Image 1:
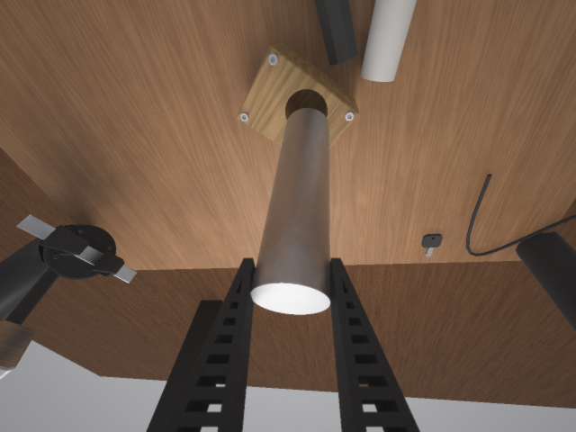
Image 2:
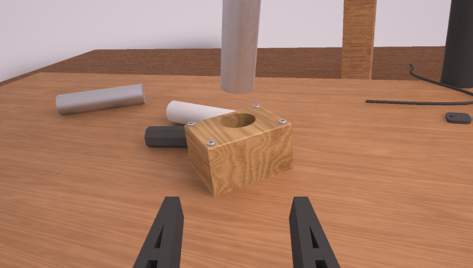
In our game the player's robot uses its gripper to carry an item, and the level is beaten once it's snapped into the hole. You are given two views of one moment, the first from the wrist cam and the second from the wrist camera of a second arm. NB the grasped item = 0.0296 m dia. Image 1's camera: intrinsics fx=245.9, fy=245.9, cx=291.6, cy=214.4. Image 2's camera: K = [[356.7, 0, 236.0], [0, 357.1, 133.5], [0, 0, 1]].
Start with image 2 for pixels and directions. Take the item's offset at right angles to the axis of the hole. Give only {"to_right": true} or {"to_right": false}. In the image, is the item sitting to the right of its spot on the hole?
{"to_right": true}

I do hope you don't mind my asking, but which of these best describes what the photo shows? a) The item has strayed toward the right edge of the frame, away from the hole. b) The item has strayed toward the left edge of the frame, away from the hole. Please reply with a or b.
a

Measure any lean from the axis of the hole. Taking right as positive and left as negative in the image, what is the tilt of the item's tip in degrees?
-8°

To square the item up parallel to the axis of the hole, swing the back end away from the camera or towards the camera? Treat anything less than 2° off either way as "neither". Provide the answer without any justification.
Away

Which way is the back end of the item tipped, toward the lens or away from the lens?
Toward the lens
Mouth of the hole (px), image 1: (306,112)
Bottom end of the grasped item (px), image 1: (307,129)
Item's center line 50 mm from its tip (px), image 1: (302,178)
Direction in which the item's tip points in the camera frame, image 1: [0.10, -0.76, 0.64]
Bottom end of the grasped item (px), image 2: (237,87)
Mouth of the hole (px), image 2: (237,120)
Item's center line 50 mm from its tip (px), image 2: (240,29)
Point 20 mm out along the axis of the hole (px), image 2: (235,99)
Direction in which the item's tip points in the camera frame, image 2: [-0.05, 0.86, 0.50]
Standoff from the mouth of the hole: 30.5 mm
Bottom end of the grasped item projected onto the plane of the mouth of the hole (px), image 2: (240,119)
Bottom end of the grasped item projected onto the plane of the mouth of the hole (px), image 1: (309,114)

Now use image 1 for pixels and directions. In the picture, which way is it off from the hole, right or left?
right

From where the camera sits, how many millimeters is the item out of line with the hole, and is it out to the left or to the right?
2.7 mm, to the right
